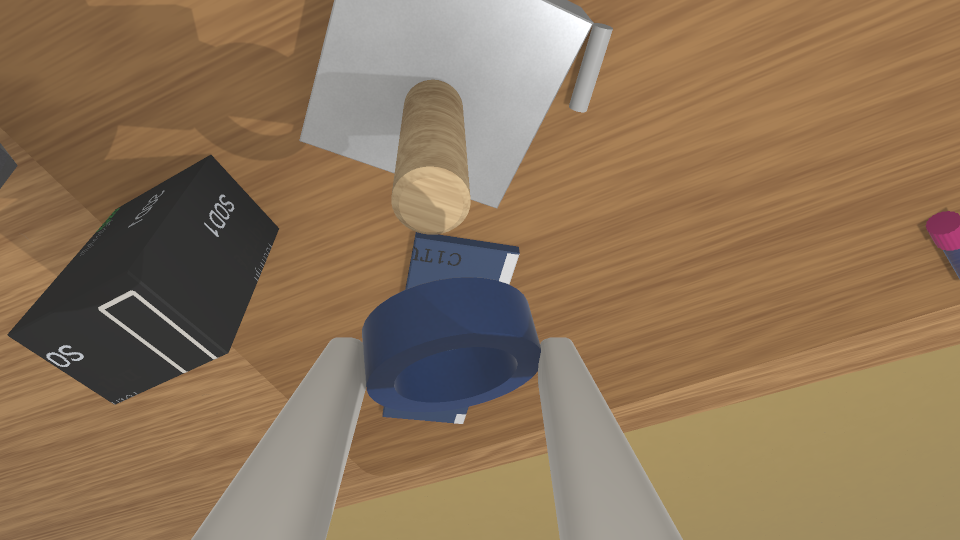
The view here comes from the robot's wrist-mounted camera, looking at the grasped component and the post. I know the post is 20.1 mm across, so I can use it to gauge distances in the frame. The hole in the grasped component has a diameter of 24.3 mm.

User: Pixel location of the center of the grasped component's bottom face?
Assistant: [447, 324]

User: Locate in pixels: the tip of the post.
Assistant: [431, 206]

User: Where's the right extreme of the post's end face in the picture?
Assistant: [462, 206]

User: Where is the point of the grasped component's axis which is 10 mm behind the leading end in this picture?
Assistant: [455, 368]

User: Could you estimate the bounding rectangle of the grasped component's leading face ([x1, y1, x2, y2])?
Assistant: [362, 276, 527, 362]

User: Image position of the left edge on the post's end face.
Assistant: [398, 205]

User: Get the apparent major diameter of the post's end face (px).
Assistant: 64

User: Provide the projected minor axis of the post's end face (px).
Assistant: 54

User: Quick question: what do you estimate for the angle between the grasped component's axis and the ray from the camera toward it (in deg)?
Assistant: 61

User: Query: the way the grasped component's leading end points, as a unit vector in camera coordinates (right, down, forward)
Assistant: [-0.19, -0.81, 0.55]

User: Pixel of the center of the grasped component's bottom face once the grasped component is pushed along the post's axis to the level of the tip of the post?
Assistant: [445, 225]

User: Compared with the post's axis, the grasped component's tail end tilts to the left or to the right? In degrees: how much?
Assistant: 9 degrees right

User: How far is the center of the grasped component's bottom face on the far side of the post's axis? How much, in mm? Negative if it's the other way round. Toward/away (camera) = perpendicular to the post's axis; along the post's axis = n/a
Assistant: 5.9

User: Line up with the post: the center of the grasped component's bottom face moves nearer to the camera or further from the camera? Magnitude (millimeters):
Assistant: 5.9 mm nearer

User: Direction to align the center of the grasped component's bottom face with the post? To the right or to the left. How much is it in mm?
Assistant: 3.8 mm left

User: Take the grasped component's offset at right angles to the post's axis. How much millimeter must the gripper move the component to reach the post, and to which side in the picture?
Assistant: 3.8 mm to the left

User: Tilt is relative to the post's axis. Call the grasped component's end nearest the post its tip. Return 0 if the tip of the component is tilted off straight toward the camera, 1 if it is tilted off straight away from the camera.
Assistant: 0

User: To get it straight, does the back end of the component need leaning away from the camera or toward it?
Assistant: Toward the camera
